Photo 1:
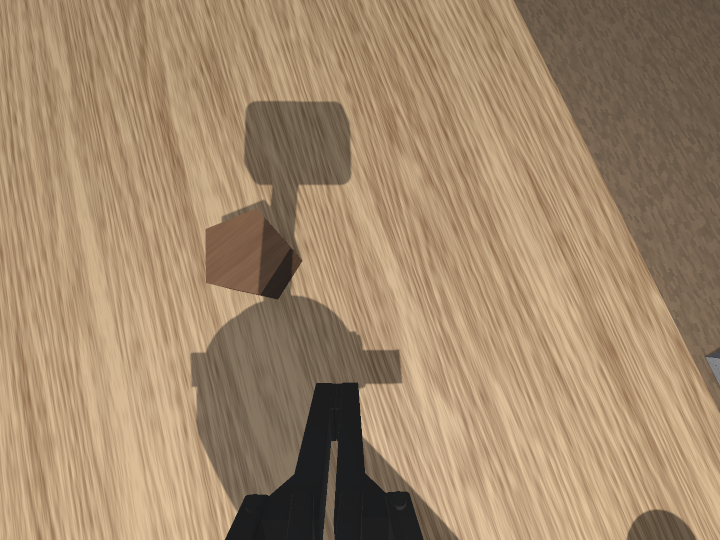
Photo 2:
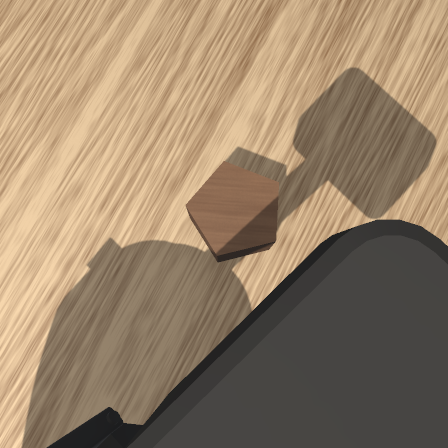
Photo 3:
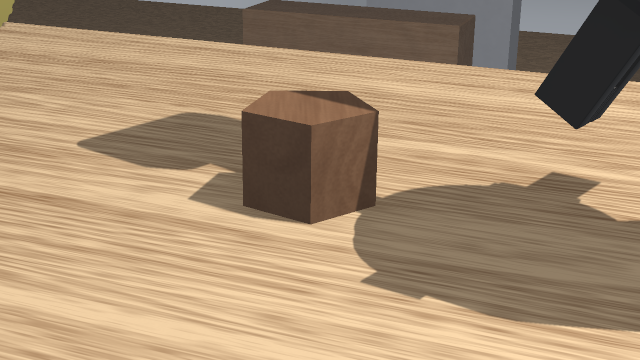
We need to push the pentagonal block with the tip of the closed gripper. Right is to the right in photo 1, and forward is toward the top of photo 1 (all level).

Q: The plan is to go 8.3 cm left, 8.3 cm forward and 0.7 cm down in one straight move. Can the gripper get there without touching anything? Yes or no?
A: No
